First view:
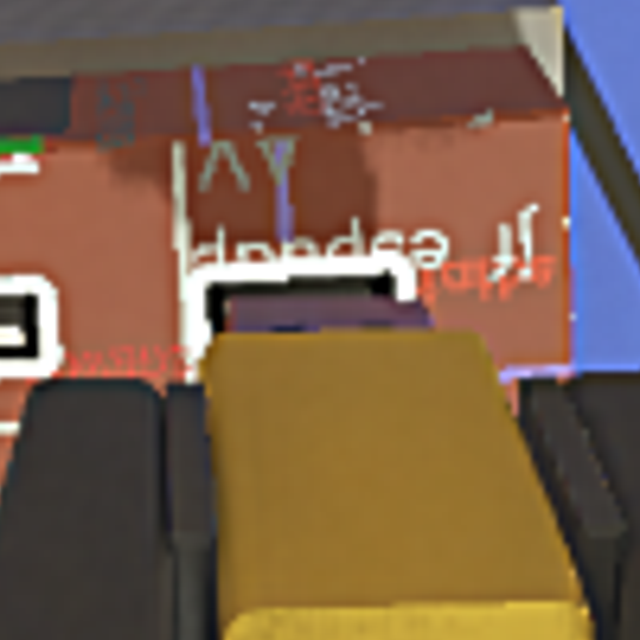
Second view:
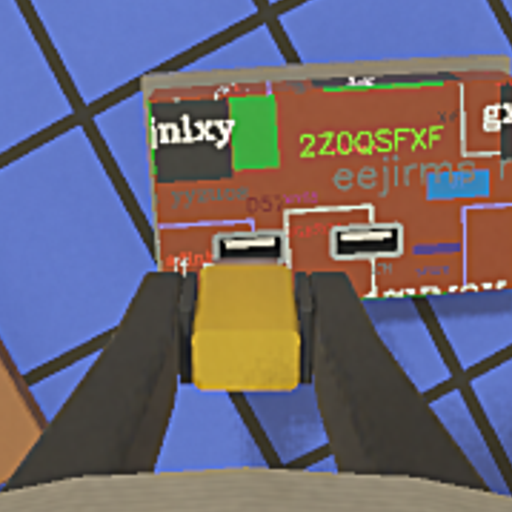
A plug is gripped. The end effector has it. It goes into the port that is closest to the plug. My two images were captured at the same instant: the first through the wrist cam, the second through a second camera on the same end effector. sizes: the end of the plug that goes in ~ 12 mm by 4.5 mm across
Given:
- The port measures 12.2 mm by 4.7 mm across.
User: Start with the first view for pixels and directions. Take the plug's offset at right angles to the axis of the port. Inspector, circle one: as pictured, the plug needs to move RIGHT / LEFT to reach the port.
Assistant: Left

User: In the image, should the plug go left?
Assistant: Yes

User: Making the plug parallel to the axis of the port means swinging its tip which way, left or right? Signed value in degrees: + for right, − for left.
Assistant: 0

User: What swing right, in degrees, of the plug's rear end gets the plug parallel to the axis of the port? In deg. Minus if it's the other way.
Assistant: 0

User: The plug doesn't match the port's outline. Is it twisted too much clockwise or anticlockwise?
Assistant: clockwise

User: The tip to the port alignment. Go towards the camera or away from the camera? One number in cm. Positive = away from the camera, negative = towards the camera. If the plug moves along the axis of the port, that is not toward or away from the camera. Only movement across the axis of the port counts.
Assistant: +0.16

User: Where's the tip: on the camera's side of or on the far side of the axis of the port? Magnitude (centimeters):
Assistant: 0.16 cm to the camera's side

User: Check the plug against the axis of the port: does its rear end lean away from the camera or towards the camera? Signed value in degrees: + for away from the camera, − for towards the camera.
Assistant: 0
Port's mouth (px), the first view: [301, 310]
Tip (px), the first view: [325, 330]
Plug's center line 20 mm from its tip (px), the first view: [355, 467]
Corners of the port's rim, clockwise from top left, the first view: [204, 282], [394, 269], [397, 337], [207, 350]
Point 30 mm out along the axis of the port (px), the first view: [341, 511]
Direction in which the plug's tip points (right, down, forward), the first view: [0.00, -0.17, 0.98]
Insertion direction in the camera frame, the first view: [0.00, -0.17, 0.98]
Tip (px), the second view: [245, 270]
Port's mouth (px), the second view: [250, 248]
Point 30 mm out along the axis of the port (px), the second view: [250, 298]
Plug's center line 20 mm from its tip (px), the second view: [245, 305]
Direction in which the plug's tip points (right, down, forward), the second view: [0.00, -0.22, 0.97]
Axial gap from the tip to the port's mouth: 0.84 cm
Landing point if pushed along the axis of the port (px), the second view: [245, 257]
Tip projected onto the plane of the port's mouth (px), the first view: [314, 283]

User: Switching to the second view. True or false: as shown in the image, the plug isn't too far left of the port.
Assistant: False
